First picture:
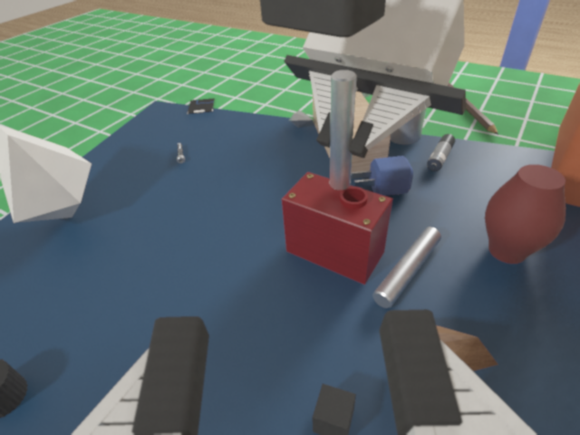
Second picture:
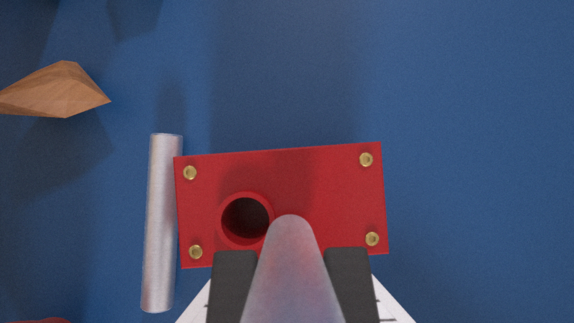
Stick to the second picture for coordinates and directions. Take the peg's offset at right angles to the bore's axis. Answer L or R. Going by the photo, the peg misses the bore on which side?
R
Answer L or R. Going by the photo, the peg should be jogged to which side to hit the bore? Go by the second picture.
L
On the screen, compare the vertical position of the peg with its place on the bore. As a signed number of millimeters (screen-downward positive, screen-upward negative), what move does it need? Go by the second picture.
-5 mm
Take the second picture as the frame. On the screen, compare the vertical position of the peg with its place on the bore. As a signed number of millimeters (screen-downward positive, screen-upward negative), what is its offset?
+5 mm
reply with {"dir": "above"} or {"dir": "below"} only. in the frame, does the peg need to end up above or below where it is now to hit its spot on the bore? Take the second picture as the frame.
{"dir": "above"}
